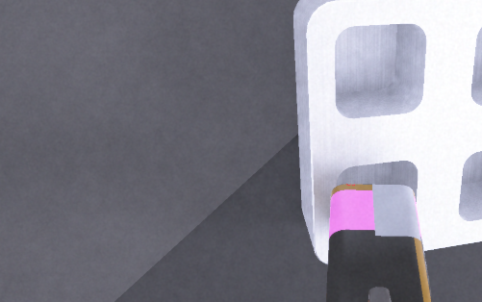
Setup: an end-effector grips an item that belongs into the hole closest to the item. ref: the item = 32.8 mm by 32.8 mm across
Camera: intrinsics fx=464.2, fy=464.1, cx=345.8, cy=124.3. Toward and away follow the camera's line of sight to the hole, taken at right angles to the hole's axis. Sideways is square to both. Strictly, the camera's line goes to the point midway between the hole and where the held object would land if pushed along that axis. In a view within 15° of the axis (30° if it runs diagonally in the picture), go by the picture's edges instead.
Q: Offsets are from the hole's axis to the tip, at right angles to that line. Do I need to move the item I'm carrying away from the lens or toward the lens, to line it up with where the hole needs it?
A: I need to move it away from the lens.
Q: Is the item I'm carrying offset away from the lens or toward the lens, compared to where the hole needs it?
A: It's offset toward the lens.
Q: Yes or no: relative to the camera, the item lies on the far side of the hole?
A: No
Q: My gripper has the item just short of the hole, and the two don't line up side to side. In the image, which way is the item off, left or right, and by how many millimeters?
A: Left, 4.8 mm
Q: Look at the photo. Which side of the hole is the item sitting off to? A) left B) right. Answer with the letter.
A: A
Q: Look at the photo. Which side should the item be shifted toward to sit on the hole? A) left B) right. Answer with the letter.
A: B
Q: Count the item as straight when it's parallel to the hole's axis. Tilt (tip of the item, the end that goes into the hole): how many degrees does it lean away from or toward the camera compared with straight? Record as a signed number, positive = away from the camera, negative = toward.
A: -5°
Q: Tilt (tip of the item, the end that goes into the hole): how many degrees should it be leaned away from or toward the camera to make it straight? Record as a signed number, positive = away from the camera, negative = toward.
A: 5°
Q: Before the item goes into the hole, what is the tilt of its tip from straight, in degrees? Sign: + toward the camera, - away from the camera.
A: +5°
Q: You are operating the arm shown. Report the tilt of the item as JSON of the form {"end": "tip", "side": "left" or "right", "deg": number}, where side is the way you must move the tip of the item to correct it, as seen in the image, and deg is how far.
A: {"end": "tip", "side": "left", "deg": 18}
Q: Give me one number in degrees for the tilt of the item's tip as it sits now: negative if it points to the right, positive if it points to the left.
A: -18°
